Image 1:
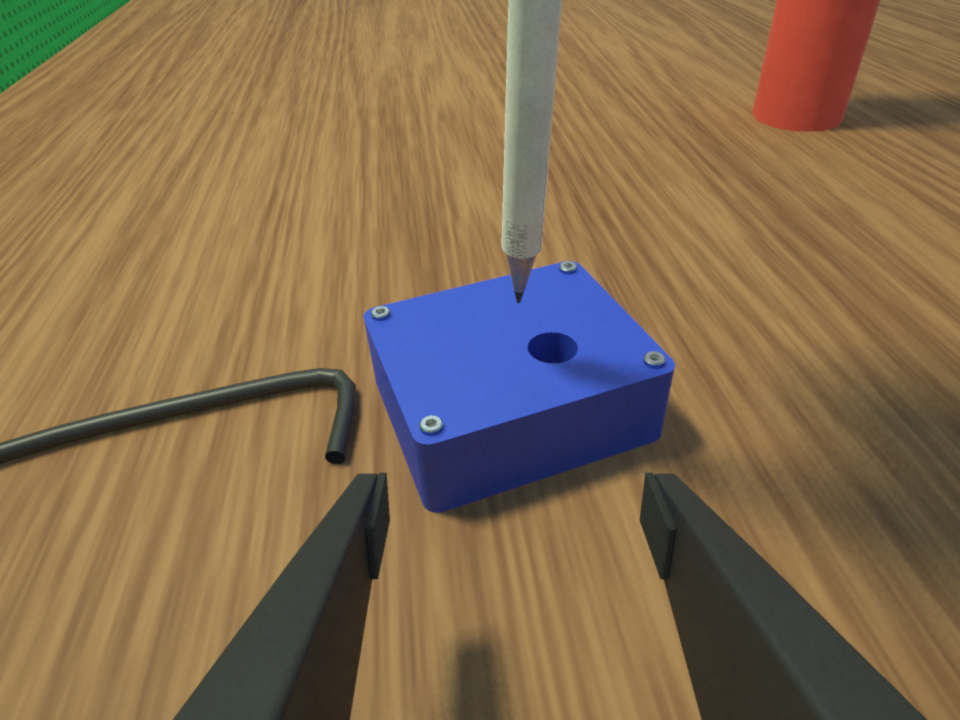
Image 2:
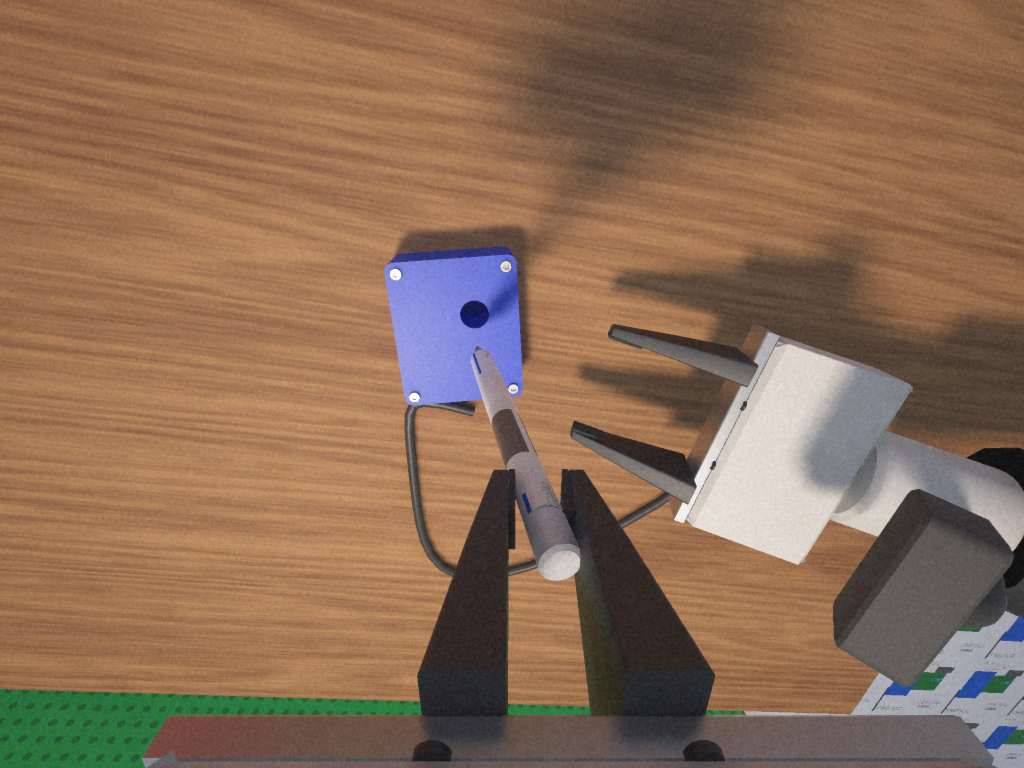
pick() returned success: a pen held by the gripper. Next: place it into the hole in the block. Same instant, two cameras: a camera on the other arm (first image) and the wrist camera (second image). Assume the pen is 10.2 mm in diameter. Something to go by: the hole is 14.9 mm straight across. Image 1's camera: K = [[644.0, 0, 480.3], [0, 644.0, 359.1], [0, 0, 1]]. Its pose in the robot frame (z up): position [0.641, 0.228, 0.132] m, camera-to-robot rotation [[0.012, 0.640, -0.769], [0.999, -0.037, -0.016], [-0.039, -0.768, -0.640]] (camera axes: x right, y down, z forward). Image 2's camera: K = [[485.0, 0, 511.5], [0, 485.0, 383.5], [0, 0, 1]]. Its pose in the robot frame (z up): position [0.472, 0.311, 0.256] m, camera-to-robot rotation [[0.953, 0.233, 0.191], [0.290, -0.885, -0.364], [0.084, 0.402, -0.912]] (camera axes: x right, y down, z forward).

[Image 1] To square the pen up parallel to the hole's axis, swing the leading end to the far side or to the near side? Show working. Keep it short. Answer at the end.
If it were straight, the pen would be seen about 55° from end-on
It's seen about 50° from end-on
Its rear end leans 55 - 50 = 5° to the near side, so its leading end points to the far side
Answer: near side
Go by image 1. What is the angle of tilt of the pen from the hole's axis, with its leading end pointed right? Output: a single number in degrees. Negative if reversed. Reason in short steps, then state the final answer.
Leading end at (518, 302)
50 mm back along its center line: (528, 126)
If it were straight, that would be at (518, 117)
The difference has a component of 10.6 px right
At about 4.55 px/mm, that's 10.6 / 4.55 = 2.3 mm
Its rear end leans asin(2.3 / 50) = 3° that way, so its leading end points left
Answer: -3
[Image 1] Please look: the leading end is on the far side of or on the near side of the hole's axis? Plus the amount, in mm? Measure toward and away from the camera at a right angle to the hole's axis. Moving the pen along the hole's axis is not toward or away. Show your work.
Image 1: leading end at (518, 302), hole at (552, 347)
Image 2: leading end at (476, 347), hole at (474, 314)
Let g be the gap along the axis, d the offset away from image 1's camera, and s the offset to the right in image 1
s ≈ -9.9 mm
In image 1 it looks 12.0 mm out along the axis: 0.78 g + 0.63 d + 0.02 s = 12.0
In image 2 it looks 0.3 mm across the axis (right is positive): -0.92 d + 0.39 s = 0.3
Solving: g = 19.3 mm, d = -4.5 mm
Answer: 4.5 mm to the near side
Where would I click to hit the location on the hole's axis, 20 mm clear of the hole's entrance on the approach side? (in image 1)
(554, 291)
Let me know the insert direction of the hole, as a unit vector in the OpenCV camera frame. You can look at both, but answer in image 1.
[0.04, 0.77, 0.64]
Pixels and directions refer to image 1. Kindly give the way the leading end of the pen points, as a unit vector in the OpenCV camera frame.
[0.00, 0.70, 0.71]
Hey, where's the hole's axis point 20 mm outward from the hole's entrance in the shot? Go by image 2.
(475, 326)
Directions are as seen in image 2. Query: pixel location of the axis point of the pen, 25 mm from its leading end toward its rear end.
(483, 365)
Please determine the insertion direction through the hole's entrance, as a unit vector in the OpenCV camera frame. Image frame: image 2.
[-0.08, -0.40, 0.91]
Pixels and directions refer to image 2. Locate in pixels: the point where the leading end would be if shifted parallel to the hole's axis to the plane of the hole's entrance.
(476, 334)
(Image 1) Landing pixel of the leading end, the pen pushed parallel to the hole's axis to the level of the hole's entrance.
(518, 356)
